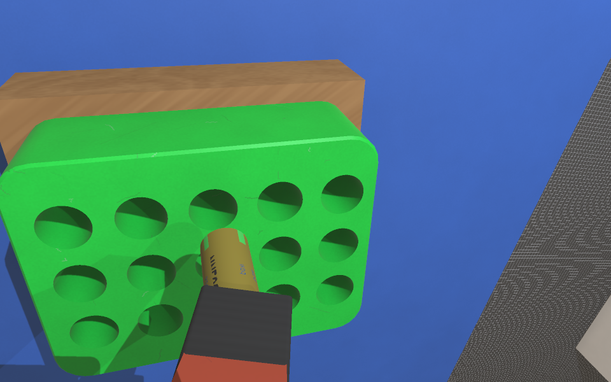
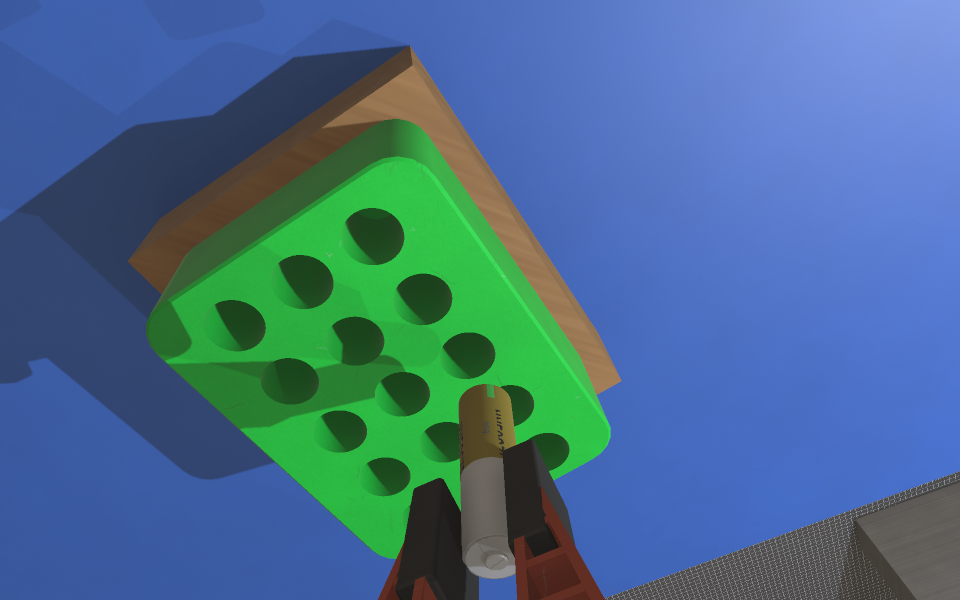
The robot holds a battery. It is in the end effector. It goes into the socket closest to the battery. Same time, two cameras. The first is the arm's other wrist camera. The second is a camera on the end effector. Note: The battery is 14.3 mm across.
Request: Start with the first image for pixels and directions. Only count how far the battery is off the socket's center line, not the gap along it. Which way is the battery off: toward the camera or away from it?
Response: Toward the camera, 1.9 mm.

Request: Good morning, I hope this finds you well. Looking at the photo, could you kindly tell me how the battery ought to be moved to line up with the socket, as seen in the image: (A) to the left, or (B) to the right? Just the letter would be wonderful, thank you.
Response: A

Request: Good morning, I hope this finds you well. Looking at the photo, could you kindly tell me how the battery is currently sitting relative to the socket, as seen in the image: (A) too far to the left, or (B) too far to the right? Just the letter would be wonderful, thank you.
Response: B

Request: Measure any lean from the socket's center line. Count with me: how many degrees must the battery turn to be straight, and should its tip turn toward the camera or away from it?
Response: 4.5 degrees, away from the camera.

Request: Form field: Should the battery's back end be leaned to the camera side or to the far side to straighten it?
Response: The back end should be leaned 4.5° to the camera side.
